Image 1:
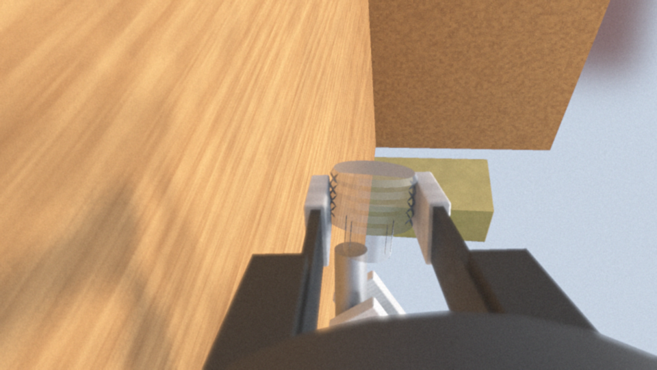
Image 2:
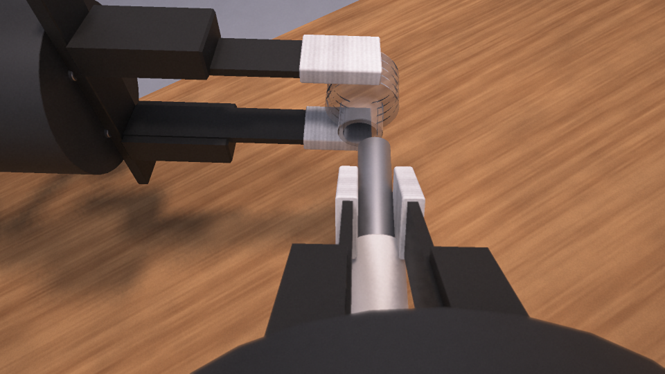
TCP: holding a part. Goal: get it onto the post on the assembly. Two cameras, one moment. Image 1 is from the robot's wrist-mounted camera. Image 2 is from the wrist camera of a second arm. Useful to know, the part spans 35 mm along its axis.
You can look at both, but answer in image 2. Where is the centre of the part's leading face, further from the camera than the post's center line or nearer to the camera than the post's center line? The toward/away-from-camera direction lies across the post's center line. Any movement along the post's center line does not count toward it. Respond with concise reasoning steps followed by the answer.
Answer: Image 2: leading end at [360, 133], post at [374, 147]
Image 1: leading end at [366, 252], post at [350, 249]
Let g be the gap along the axis, d the offset away from image 2's camera, and s the offset to the right in image 2
s ≈ -6.0 mm
In image 2 it looks 6.2 mm out along the axis: 0.77 g - 0.64 d - 0.01 s = 6.2
In image 1 it looks 6.7 mm across the axis (right is positive): -1.0 d + 0.08 s = 6.7
Solving: g = 2.0 mm, d = -7.2 mm
=> nearer
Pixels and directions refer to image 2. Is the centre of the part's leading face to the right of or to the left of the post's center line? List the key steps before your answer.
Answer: Leading end at [360, 133], post at [374, 147]
Gap along the axis ≈ 2.0 mm
Pushed straight on, it lands at [360, 137]
Its miss has a component of 13.9 px to the left
Scale that way ≈ 2.3 px/mm
Offset = 13.9 / 2.3 = 6.0 mm
=> left
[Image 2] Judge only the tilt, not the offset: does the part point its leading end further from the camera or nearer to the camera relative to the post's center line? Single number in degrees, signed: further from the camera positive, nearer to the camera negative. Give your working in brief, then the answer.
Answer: Leading end at [360, 133]
20 mm back along its center line: [362, 98]
If it were straight, that would be at [360, 100]
The difference has a component of 2.1 px nearer to the camera
At about 1.61 px/mm, that's 2.1 / 1.61 = 1.3 mm
Its tail end leans asin(1.3 / 20) = 4° that way, so its leading end points further from the camera
=> 4
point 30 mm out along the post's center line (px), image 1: [350, 183]
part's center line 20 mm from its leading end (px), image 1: [370, 206]
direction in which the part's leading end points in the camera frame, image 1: [-0.05, 0.96, 0.28]
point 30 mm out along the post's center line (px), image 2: [373, 99]
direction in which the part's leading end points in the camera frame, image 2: [-0.08, 0.86, -0.50]
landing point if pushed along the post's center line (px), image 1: [366, 256]
